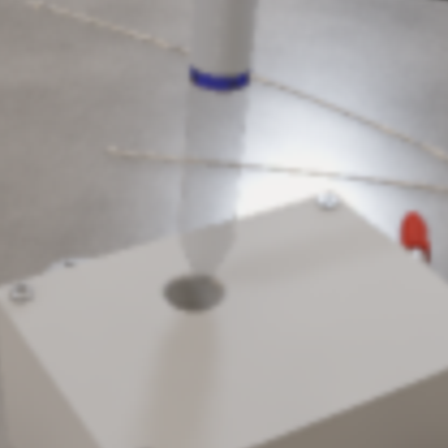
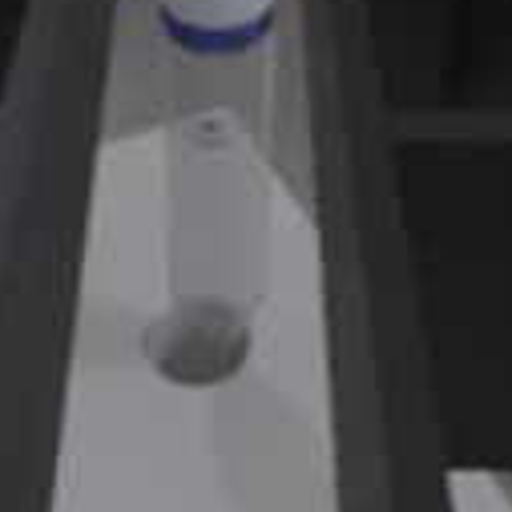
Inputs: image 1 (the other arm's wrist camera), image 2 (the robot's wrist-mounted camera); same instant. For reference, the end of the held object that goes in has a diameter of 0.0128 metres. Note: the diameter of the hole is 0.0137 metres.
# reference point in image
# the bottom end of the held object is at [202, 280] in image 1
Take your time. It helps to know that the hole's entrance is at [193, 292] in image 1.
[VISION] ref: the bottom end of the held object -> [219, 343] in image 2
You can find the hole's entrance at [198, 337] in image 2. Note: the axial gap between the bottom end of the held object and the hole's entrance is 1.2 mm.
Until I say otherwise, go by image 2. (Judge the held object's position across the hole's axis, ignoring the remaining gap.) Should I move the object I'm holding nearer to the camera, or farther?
I should move it farther.
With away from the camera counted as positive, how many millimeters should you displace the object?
2 mm
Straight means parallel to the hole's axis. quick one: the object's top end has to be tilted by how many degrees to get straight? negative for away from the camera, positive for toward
-3.1°
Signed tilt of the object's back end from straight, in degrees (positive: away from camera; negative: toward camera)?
-3.1°
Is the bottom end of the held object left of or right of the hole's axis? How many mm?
3 mm right
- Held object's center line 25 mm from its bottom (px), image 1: [210, 185]
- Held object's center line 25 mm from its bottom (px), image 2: [218, 191]
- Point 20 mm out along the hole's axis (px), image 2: [191, 212]
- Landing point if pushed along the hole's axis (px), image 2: [220, 351]
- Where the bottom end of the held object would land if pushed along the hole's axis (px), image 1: [202, 284]
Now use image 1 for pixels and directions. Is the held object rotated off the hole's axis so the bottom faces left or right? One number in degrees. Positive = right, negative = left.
-2.8
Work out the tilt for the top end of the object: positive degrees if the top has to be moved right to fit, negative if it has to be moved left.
-2.8°
